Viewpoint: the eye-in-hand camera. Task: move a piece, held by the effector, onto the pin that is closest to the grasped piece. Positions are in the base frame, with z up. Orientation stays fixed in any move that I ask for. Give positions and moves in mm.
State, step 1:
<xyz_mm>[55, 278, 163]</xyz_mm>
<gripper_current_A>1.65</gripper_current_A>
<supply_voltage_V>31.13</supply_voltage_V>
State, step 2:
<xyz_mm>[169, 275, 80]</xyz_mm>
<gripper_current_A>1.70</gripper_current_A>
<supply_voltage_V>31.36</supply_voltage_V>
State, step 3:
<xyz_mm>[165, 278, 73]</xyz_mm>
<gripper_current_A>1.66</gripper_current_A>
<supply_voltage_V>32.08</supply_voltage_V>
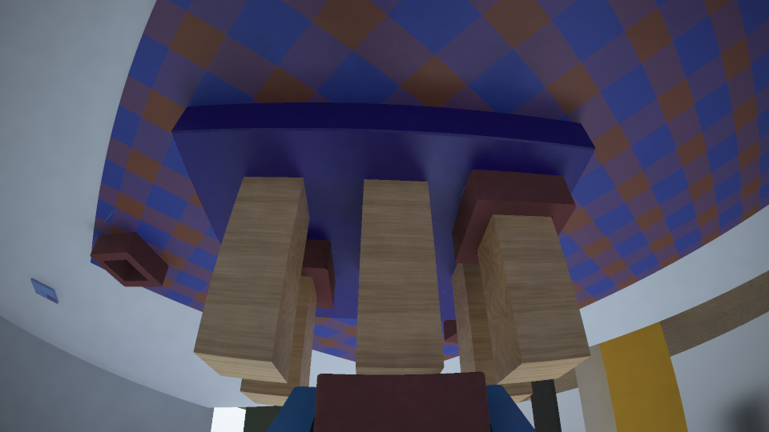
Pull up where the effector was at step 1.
[55, 278, 163]

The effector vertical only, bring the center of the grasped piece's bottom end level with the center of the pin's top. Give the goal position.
[165, 278, 69]

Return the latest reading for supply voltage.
32.08 V

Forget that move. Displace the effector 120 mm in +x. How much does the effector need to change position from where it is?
[120, 0, 0]
